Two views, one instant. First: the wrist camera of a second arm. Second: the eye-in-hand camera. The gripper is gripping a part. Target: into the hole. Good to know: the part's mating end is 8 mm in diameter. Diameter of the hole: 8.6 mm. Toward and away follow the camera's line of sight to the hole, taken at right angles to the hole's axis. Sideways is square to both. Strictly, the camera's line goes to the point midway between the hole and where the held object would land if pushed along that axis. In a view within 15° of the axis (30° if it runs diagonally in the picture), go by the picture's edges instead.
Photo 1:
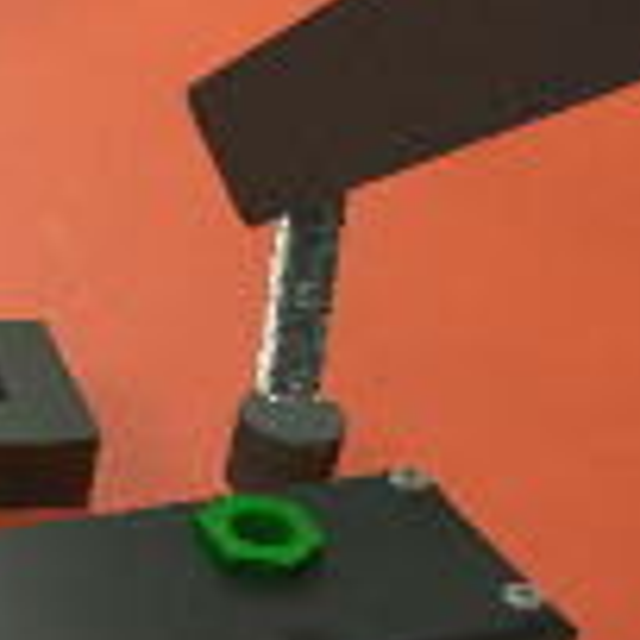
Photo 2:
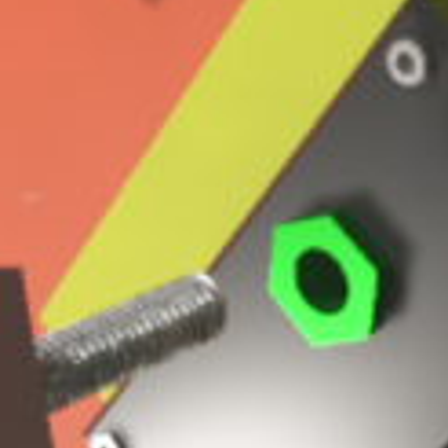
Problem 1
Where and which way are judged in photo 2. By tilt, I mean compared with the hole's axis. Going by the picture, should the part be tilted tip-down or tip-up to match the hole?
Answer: tip-up
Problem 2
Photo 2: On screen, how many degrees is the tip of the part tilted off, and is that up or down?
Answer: 3°, down
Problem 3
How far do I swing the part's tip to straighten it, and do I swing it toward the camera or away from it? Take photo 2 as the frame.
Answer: 4°, away from the camera
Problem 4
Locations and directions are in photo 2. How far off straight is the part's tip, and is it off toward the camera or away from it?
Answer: 4°, toward the camera
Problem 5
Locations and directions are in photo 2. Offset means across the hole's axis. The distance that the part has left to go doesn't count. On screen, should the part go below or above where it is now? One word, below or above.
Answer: below
